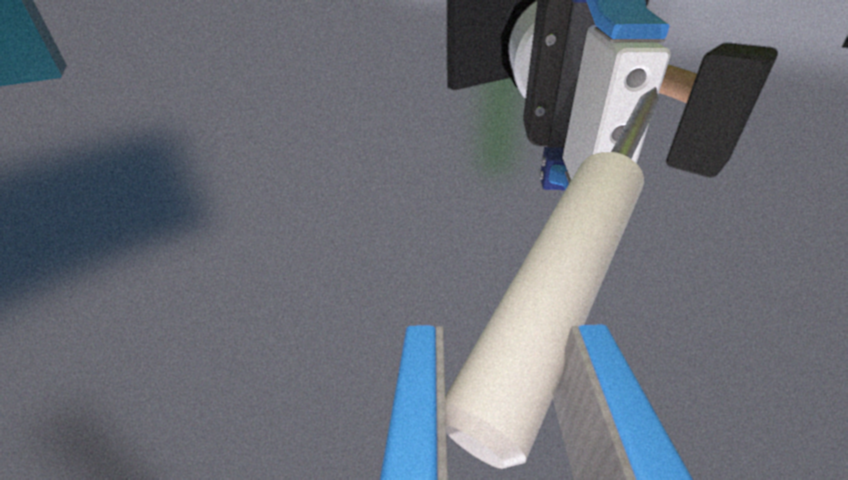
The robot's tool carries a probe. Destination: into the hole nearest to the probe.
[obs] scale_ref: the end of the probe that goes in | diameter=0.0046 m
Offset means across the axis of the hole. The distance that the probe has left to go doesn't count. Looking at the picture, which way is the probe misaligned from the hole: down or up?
Up

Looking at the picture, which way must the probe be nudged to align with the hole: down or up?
Down

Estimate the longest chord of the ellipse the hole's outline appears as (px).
23

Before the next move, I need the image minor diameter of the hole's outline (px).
18

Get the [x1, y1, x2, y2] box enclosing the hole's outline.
[626, 68, 647, 88]

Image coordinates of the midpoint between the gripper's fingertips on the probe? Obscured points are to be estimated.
(501, 362)

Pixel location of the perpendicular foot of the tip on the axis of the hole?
(663, 101)

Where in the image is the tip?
(655, 87)

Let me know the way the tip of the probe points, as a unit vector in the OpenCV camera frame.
[0.54, -0.67, 0.51]

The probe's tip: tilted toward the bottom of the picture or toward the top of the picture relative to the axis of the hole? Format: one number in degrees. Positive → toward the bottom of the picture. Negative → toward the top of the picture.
-14

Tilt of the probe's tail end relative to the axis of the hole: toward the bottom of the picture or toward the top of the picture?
down

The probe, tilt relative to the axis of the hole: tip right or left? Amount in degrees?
26° right

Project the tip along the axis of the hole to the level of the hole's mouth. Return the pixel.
(630, 66)

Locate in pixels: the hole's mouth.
(637, 78)

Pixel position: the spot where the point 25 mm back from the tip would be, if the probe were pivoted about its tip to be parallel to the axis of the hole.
(696, 122)

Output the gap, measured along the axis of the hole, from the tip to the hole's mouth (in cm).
2.21
